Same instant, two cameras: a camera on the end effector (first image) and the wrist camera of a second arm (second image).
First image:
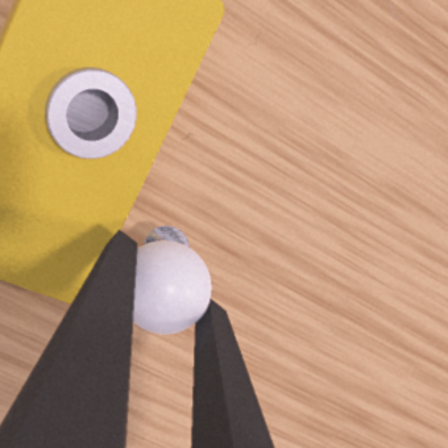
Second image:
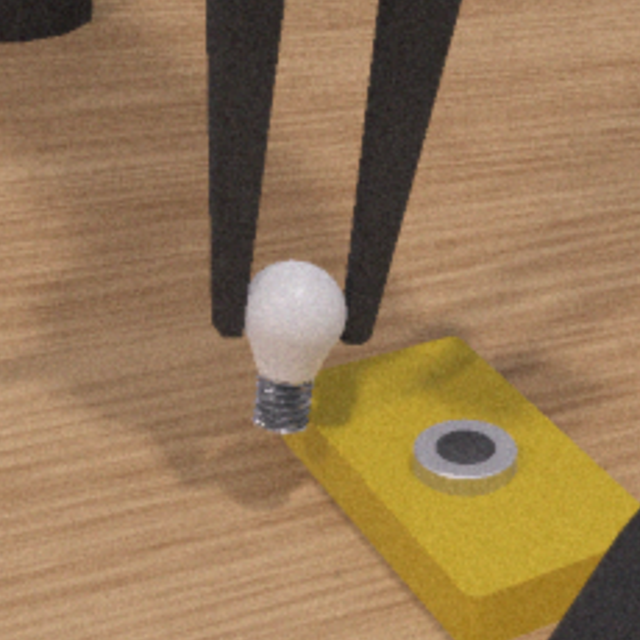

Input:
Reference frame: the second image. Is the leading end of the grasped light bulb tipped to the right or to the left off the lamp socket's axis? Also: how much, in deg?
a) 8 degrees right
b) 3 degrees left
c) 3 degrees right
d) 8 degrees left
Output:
d
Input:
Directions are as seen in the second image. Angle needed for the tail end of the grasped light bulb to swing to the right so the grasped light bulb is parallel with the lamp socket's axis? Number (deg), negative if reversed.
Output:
-8
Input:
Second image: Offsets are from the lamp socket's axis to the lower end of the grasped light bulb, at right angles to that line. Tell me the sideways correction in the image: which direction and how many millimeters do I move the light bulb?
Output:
Right, 39 mm
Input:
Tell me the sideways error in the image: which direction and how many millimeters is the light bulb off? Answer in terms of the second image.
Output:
Left, 39 mm
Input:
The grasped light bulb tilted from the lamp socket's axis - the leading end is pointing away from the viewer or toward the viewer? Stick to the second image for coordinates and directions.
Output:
Toward
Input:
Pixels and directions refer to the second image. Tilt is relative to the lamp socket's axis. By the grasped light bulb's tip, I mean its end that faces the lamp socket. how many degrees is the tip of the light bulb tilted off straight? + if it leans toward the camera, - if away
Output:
+14°
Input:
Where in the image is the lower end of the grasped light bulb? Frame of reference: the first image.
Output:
[166, 245]
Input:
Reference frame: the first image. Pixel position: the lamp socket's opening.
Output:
[92, 115]
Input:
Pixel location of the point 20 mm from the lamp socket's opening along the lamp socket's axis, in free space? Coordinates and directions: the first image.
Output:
[107, 130]
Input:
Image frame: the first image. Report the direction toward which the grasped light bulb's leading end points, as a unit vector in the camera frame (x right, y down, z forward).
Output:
[0.06, -0.31, 0.95]
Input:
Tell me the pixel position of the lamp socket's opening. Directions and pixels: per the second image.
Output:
[465, 447]
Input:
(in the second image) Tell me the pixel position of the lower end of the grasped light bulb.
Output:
[280, 425]
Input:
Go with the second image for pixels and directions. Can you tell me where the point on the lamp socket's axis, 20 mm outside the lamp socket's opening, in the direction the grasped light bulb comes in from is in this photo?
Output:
[468, 369]
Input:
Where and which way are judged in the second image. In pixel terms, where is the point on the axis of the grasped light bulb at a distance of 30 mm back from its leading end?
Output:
[296, 291]
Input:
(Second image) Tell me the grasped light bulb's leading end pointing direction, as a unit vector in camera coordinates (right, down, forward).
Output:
[-0.20, 0.93, 0.32]
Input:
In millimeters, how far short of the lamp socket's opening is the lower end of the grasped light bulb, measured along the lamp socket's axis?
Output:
2 mm
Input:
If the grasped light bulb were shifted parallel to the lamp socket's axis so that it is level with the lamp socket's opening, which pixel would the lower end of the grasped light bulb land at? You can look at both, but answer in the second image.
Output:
[280, 431]
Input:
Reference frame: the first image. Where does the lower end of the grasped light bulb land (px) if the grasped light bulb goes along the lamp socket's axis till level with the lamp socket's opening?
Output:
[164, 243]
